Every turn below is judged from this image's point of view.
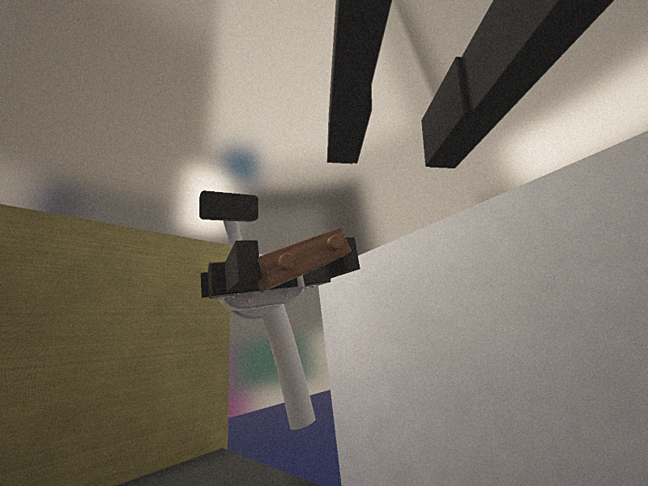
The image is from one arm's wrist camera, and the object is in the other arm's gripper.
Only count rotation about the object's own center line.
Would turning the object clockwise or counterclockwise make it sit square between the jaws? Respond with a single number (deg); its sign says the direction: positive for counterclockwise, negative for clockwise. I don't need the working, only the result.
-16
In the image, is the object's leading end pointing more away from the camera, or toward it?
toward
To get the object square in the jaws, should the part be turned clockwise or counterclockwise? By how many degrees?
16 deg clockwise
